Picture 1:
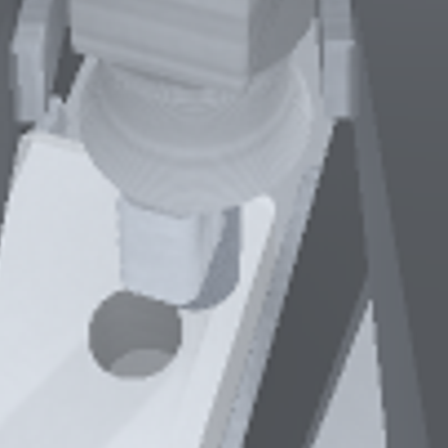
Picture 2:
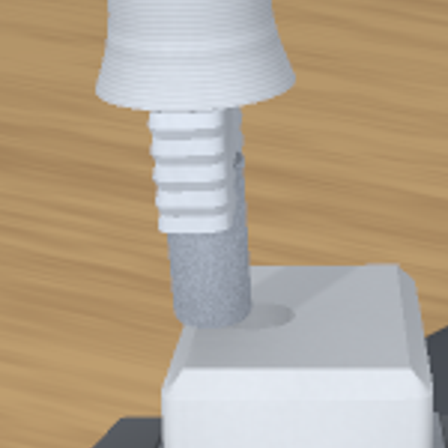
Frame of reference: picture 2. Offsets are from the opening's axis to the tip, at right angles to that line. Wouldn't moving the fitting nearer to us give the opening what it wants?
No

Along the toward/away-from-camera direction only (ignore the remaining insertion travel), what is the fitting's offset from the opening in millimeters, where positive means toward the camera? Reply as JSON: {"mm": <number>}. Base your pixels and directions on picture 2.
{"mm": 4.9}

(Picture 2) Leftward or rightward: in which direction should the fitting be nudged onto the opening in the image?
Rightward

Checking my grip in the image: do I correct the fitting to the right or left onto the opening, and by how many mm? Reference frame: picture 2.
Right, 4.0 mm

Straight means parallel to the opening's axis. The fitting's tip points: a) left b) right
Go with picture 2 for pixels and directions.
b

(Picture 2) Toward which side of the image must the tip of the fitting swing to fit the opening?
Left

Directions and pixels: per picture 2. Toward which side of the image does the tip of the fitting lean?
Right

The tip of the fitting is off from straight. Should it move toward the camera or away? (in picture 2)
toward
